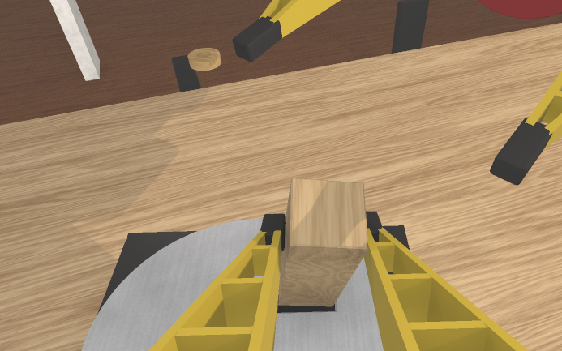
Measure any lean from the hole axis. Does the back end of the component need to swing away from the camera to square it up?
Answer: Yes
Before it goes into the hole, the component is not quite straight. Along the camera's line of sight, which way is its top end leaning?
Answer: Toward the camera
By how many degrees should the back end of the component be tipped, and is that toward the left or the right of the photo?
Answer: 7°, toward the left.
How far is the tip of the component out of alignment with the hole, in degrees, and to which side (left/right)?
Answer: 7 degrees, left
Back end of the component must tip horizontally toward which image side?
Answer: Left
